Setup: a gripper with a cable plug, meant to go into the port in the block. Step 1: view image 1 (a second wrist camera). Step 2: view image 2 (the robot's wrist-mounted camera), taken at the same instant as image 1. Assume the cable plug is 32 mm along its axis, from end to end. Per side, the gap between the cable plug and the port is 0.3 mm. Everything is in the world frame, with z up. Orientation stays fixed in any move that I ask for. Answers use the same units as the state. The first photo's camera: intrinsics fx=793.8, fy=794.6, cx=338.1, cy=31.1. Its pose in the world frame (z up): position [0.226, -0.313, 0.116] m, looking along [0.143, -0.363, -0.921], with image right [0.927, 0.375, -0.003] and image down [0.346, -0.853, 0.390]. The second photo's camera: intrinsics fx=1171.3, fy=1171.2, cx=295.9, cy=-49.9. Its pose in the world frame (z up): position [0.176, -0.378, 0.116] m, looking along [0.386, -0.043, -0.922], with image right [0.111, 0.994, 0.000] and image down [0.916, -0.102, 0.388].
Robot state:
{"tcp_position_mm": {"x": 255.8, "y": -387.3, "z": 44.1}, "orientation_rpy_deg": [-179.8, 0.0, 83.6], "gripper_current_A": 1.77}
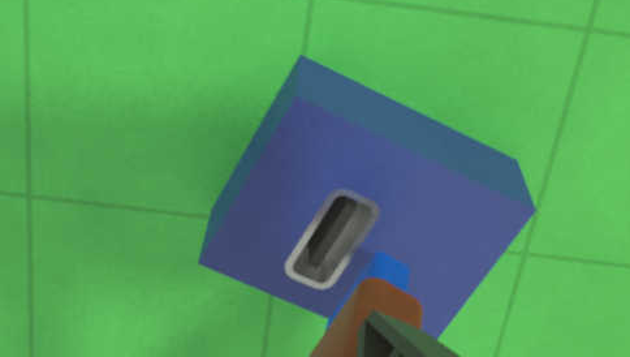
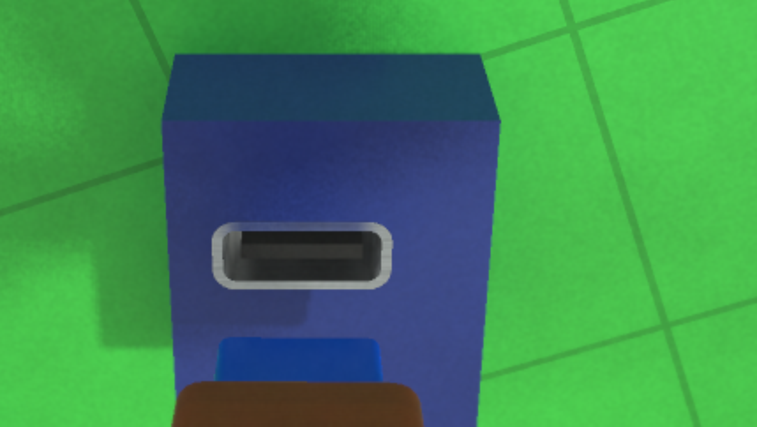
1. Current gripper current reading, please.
1.77 A
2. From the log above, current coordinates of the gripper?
{"x": 255.8, "y": -387.3, "z": 44.1}
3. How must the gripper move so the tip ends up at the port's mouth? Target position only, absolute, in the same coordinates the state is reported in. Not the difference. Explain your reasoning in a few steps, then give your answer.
Now at {"x": 255.8, "y": -387.3, "z": 44.1}
Move by {"x": -6.3, "y": 1.0, "z": -8.9}
x: 255.8 - 6.3 = 249.5
y: -387.3 + 1.0 = -386.3
z: 44.1 - 8.9 = 35.2
Answer: {"x": 249.5, "y": -386.3, "z": 35.2}
